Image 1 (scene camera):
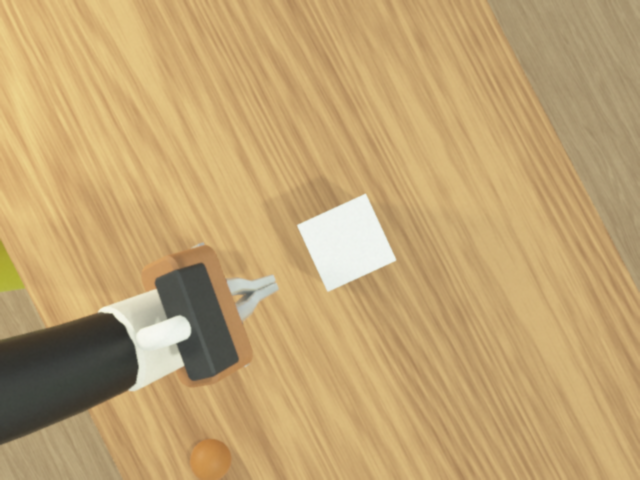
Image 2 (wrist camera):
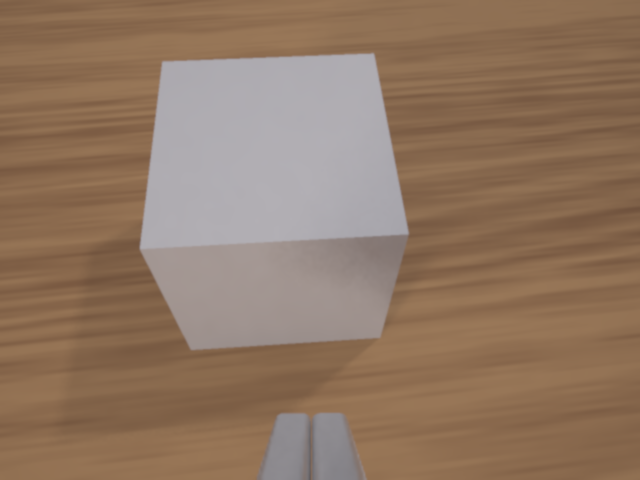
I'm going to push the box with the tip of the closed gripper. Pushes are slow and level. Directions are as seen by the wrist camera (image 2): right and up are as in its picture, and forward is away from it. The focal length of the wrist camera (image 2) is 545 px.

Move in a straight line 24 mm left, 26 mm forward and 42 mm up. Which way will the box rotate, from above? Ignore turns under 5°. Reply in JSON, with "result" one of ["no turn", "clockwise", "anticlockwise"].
{"result": "clockwise"}

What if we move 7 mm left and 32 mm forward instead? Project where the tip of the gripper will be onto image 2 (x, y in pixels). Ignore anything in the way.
(287, 406)

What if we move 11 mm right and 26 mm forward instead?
(355, 413)

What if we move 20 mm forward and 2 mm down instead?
(312, 430)

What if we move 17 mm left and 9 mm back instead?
(222, 472)

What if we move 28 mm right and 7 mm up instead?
(447, 420)

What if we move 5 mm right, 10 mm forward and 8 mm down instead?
(334, 471)
